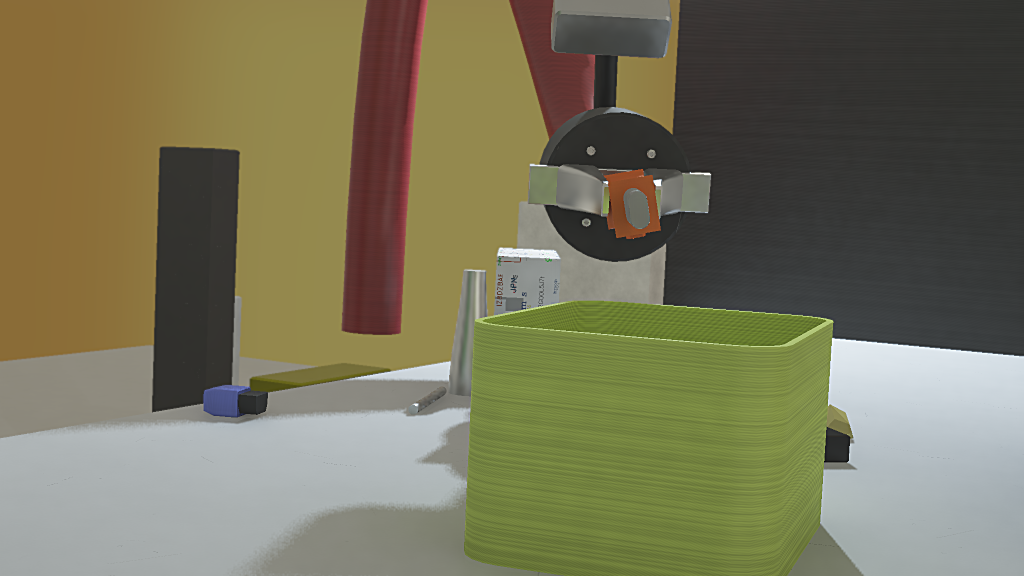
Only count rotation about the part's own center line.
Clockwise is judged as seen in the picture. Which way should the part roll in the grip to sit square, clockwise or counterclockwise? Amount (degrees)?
clockwise, 13 degrees
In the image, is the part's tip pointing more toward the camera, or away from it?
toward
